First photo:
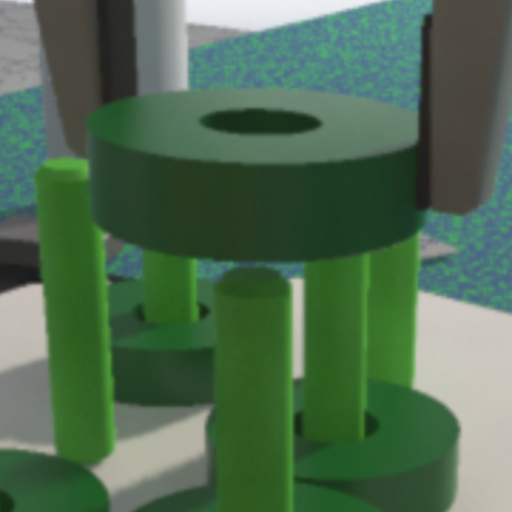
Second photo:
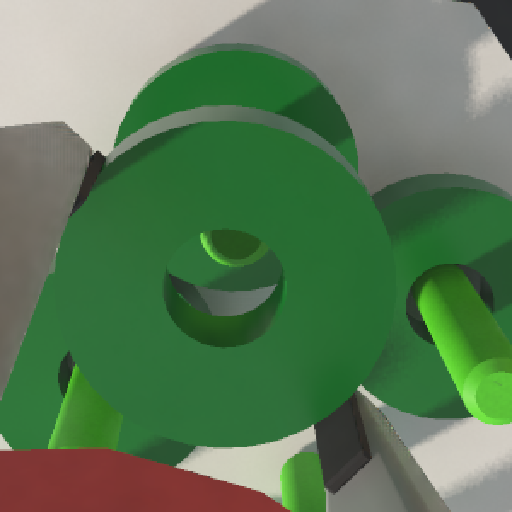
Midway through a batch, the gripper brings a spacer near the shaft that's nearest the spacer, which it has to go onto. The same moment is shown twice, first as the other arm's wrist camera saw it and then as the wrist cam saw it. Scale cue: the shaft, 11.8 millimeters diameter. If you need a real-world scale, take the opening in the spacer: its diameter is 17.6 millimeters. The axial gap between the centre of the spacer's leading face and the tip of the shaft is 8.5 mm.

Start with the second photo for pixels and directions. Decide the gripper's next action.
It's lined up and straight, so slide it straight on.

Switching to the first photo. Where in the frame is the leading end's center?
[261, 213]

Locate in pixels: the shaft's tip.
[252, 274]

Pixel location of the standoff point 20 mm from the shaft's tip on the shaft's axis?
[251, 138]

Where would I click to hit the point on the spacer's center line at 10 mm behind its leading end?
[260, 145]

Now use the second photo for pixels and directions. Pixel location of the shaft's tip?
[236, 234]

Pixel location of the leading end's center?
[224, 261]

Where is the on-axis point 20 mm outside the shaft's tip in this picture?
[238, 271]

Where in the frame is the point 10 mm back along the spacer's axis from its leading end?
[224, 281]

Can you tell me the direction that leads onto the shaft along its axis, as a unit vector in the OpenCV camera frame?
[0.03, -0.19, 0.98]

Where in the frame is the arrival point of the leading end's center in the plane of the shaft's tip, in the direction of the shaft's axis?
[224, 246]

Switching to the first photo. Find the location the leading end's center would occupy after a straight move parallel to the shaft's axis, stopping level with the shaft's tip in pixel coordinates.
[261, 269]

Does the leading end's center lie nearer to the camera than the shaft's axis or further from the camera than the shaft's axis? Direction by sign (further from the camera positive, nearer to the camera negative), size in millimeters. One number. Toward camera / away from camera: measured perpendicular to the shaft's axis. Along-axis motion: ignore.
2.4

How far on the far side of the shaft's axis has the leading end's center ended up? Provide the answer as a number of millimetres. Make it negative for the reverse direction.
2.4
